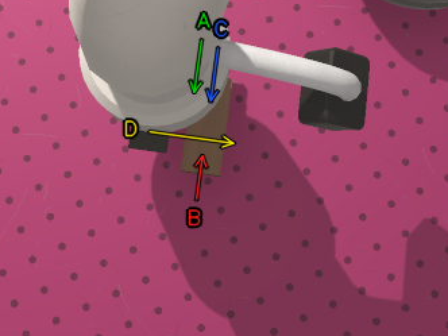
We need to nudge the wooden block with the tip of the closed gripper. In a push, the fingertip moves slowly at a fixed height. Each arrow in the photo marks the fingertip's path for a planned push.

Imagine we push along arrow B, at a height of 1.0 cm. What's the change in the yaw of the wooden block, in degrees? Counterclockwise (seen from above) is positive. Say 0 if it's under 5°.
0
